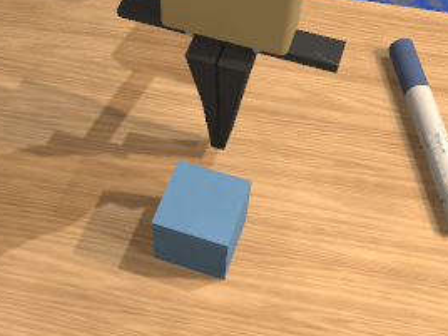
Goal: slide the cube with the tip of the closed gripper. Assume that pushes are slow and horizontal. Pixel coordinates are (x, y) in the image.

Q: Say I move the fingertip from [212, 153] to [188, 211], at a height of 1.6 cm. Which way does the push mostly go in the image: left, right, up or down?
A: down

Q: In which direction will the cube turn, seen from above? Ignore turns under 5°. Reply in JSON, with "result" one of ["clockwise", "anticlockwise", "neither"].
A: {"result": "anticlockwise"}
